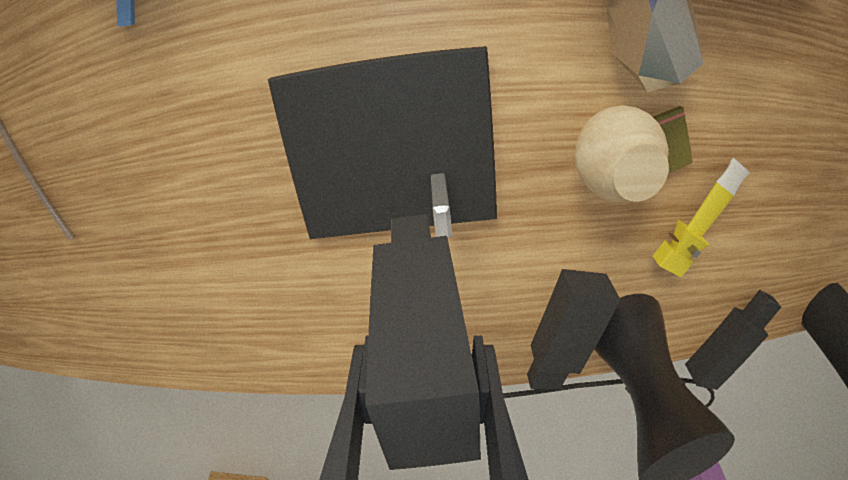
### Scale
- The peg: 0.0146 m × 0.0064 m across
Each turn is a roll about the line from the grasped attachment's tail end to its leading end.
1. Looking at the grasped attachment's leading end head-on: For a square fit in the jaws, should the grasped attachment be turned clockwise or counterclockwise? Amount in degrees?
6° counterclockwise

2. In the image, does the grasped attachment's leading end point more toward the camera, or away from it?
away
